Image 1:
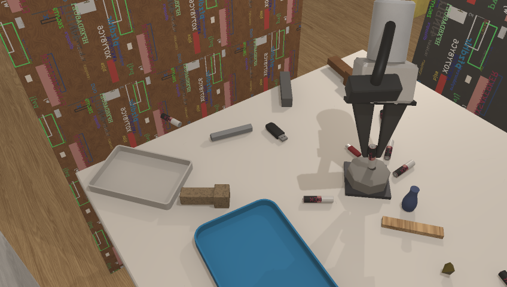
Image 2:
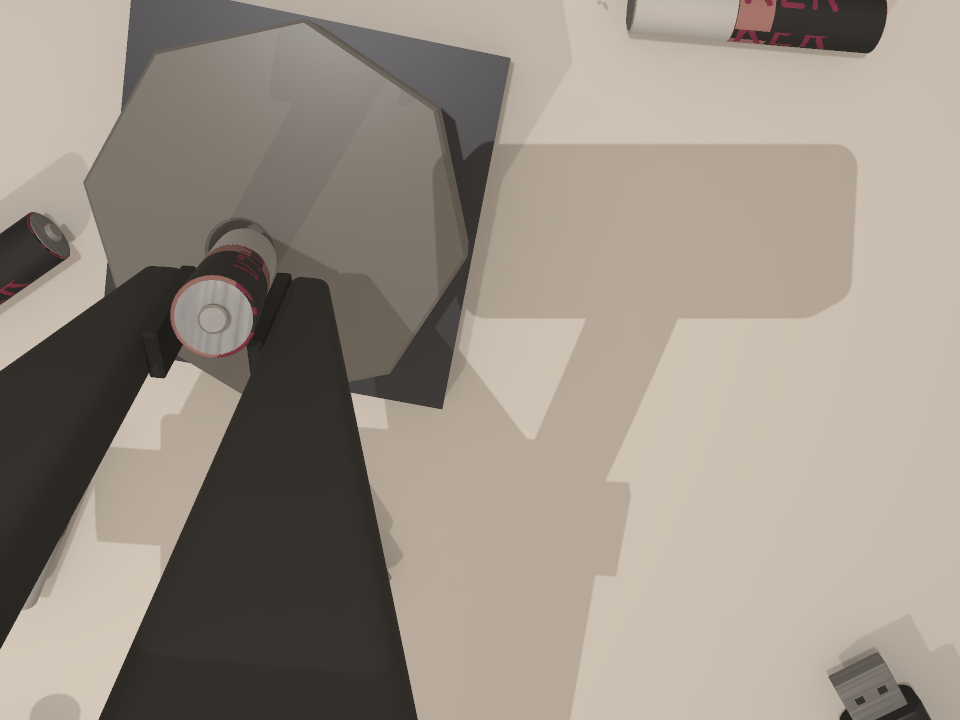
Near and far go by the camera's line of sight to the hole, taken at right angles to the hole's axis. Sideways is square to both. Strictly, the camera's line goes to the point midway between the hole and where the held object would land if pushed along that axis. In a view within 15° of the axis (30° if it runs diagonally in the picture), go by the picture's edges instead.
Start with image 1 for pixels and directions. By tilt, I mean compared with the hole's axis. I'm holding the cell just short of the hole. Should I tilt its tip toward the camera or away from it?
Toward the camera.
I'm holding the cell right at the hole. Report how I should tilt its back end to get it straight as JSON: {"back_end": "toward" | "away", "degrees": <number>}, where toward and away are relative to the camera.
{"back_end": "away", "degrees": 3.7}
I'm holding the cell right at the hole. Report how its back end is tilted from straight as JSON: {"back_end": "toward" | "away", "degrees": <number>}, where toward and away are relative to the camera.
{"back_end": "toward", "degrees": 3.7}
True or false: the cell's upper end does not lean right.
true
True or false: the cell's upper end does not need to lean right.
false
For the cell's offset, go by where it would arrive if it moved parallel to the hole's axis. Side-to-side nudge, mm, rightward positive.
1.5 mm
